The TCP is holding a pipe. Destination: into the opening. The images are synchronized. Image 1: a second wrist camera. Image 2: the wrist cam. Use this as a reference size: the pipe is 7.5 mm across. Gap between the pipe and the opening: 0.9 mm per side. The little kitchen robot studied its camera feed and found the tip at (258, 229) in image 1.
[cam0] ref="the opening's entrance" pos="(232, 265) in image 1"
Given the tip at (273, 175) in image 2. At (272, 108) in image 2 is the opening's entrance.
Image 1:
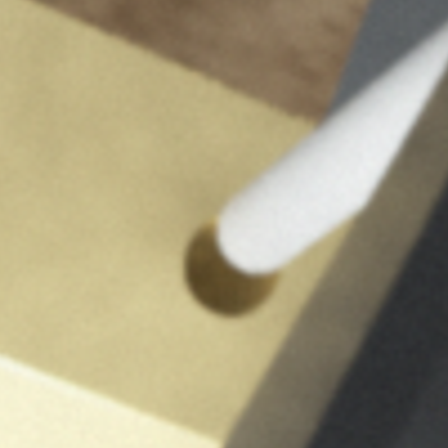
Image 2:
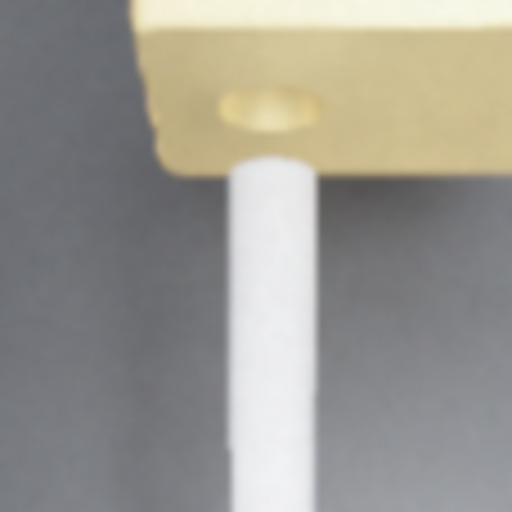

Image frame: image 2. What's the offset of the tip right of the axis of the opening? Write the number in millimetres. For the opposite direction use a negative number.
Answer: 0.0
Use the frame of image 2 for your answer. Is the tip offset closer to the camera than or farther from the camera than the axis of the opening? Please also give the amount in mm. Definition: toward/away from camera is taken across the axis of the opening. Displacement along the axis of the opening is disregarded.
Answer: farther, 2.0 mm
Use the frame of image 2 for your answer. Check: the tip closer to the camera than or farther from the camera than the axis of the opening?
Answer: farther
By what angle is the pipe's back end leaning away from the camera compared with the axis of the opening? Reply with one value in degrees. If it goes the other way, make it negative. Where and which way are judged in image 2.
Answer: 0
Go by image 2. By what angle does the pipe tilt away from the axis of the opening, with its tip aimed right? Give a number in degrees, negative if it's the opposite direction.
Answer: 1
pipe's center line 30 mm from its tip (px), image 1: (399, 120)
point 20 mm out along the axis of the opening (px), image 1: (315, 197)
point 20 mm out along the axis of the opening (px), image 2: (276, 356)
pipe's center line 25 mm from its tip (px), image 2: (272, 472)
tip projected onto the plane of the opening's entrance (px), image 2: (272, 118)
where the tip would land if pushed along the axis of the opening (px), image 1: (240, 244)
